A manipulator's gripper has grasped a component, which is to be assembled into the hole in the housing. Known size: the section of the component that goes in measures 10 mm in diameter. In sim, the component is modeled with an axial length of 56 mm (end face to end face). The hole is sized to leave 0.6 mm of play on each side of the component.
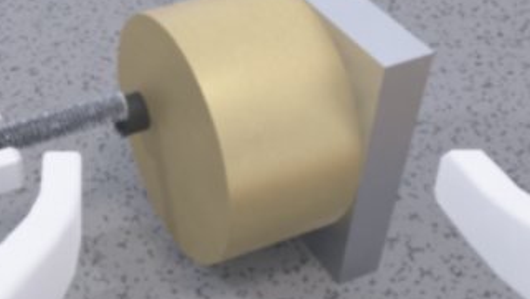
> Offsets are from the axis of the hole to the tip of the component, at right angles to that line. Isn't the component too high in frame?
Yes
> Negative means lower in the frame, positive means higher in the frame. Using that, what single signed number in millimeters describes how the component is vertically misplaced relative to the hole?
+3.7 mm
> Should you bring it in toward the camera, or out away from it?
Out away from it
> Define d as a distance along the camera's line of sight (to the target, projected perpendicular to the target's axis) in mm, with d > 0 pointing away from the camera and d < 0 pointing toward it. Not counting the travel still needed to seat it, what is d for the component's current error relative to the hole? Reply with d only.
-10.8
